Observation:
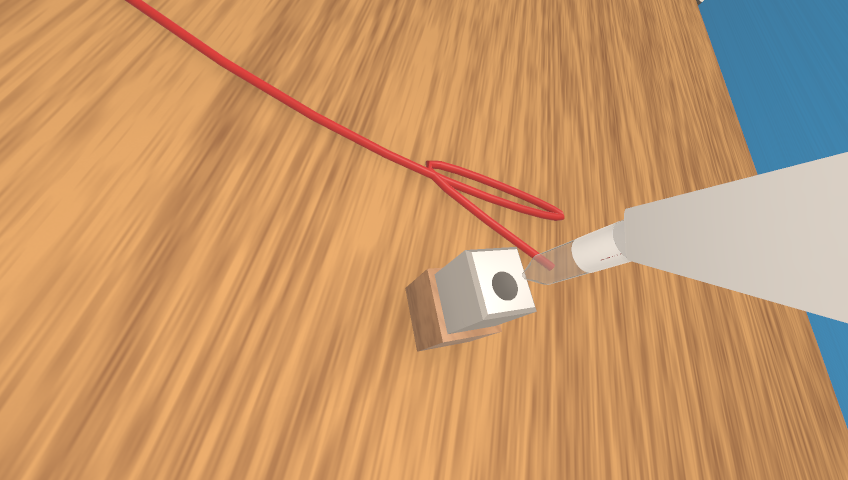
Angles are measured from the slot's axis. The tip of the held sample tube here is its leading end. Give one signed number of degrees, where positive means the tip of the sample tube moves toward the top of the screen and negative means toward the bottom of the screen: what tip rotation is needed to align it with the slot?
-5

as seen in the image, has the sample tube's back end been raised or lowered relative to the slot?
it's been lowered.
